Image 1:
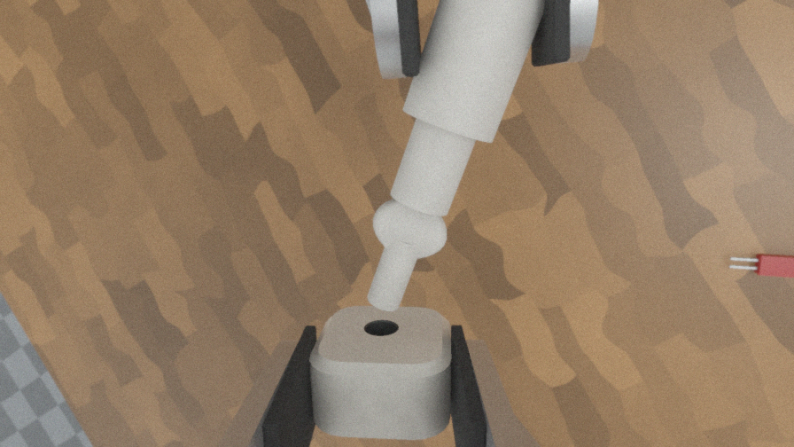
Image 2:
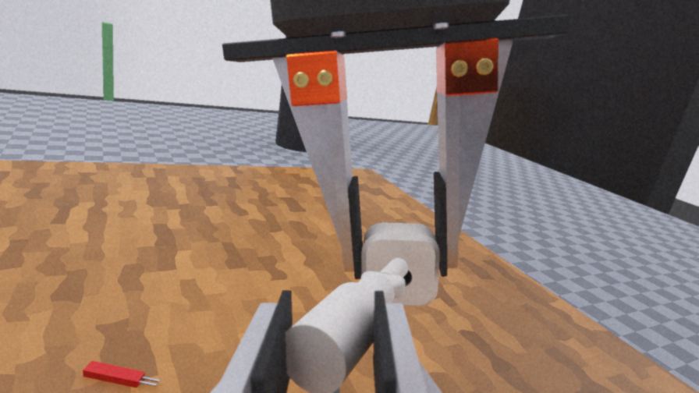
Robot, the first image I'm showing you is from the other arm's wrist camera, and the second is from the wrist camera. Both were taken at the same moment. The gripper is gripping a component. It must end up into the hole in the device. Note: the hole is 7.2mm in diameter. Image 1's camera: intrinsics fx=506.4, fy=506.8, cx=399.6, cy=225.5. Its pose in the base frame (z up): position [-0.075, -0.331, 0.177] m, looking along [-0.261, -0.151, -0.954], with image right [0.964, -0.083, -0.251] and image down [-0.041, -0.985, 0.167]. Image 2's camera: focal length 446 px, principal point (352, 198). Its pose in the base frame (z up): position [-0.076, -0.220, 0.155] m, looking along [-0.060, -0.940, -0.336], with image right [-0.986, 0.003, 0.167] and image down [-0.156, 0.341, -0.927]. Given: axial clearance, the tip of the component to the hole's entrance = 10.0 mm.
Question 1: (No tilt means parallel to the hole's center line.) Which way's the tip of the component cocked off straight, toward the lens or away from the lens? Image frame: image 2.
Away
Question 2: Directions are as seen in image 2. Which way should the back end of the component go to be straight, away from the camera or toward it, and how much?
Away from the camera, 3 degrees.
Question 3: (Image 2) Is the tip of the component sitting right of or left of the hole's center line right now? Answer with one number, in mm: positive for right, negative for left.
-0.7
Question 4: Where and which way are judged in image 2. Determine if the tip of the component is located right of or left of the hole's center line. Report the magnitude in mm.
0.7 mm left
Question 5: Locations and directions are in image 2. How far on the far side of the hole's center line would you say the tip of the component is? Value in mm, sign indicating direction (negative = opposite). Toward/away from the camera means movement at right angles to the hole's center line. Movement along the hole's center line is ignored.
-8.5
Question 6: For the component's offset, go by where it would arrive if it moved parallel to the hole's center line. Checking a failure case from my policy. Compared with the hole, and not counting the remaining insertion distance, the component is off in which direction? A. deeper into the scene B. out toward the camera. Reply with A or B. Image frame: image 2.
B
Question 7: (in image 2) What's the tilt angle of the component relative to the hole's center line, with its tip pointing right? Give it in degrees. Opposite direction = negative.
+20
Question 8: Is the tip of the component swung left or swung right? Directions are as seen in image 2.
It's swung right.
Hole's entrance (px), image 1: (381, 327)
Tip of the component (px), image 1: (382, 302)
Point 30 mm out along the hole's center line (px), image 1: (378, 197)
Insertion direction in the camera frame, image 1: [0.01, 0.96, 0.27]
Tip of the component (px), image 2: (399, 266)
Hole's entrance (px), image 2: (401, 277)
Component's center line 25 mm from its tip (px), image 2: (373, 293)
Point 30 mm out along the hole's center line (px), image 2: (404, 315)
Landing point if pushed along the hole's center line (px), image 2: (398, 256)
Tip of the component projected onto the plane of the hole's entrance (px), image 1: (383, 346)
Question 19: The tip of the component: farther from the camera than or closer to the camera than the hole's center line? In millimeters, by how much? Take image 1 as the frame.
8.5 mm closer
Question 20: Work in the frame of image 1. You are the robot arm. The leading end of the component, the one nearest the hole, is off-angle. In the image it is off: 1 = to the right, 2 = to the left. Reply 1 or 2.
2
